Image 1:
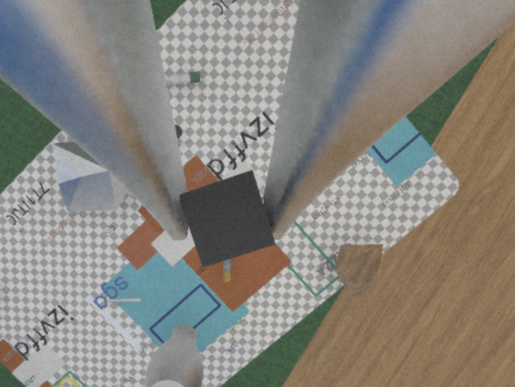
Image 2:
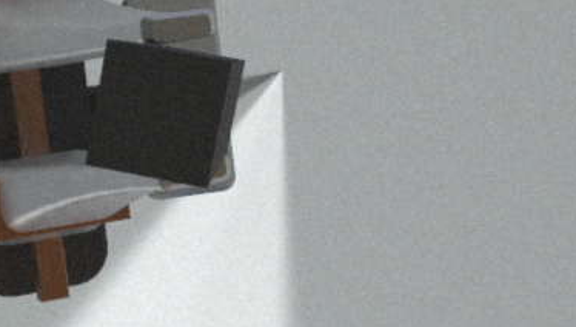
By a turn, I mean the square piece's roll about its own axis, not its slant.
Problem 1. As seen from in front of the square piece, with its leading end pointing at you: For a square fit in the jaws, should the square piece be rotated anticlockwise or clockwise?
Anticlockwise
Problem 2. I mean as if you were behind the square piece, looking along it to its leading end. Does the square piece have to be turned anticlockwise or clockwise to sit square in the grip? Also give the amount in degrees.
18° clockwise
